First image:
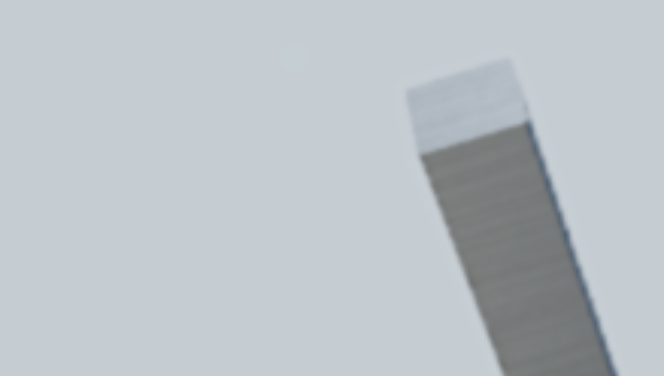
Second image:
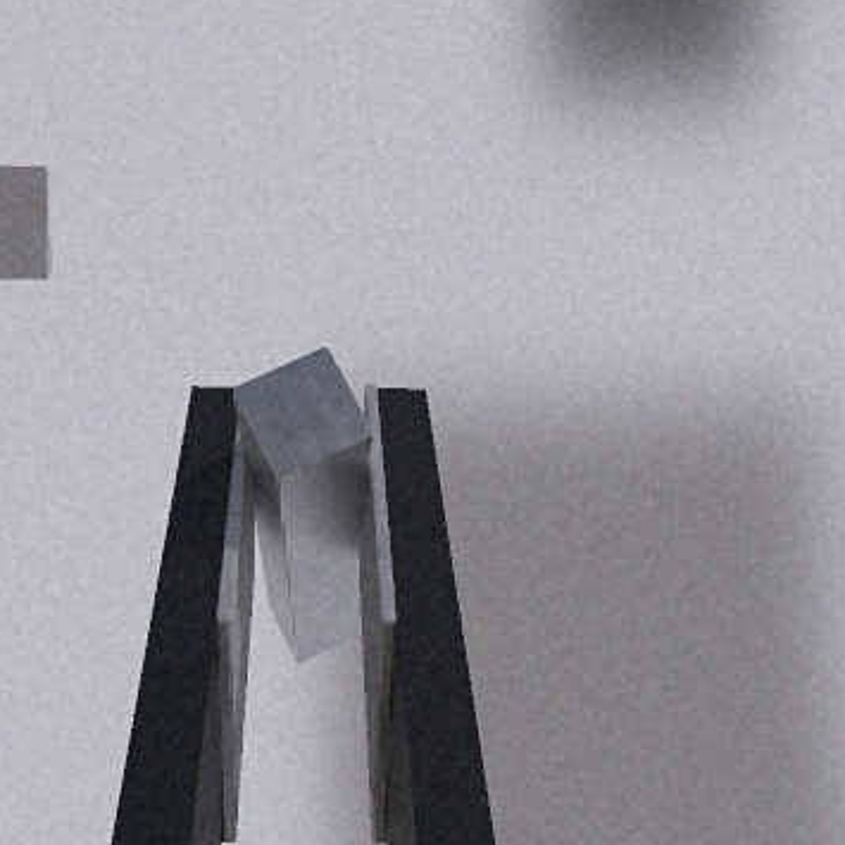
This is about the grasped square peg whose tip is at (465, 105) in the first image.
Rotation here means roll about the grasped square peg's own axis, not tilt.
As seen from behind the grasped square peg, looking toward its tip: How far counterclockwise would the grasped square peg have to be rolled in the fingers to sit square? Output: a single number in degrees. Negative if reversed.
-27

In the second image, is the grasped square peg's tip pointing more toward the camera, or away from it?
Away

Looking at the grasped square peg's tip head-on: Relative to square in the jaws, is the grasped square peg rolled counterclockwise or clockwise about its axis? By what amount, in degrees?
Clockwise, 27°

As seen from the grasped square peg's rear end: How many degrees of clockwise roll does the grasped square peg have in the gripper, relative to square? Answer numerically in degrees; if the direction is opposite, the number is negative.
-27
